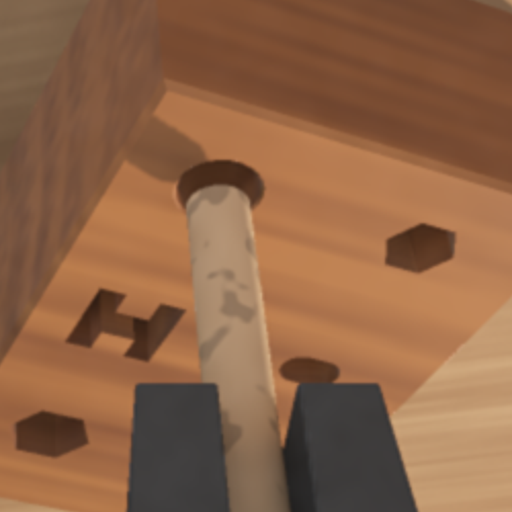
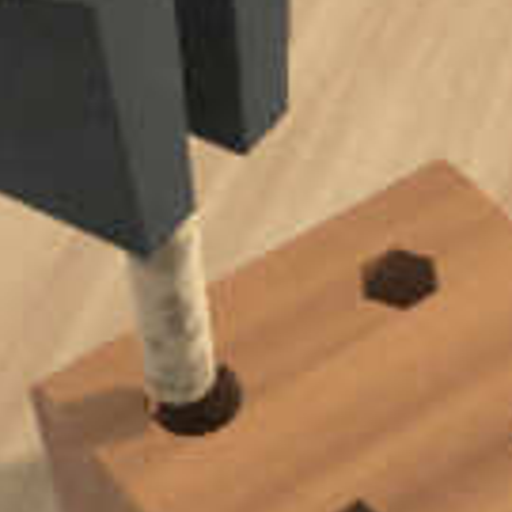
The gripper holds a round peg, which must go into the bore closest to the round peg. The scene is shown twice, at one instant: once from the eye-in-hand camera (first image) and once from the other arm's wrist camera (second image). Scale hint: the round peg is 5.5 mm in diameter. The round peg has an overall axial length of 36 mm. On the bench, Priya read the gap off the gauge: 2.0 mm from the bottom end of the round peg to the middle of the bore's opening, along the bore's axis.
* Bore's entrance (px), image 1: [218, 192]
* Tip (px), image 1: [217, 202]
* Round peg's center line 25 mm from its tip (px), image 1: [244, 451]
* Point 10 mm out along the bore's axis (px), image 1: [228, 279]
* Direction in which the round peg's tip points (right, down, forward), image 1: [0.00, -0.72, 0.69]
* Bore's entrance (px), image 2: [193, 397]
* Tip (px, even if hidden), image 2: [181, 380]
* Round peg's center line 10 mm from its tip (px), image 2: [169, 296]
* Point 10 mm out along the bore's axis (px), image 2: [181, 314]
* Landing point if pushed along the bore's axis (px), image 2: [183, 396]
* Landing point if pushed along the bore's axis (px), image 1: [215, 185]

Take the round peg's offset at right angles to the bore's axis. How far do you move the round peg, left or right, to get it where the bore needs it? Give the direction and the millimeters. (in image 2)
1 mm right

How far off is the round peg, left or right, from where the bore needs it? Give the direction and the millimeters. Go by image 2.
1 mm left

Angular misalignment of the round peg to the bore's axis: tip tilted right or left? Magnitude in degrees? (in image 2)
0 degrees
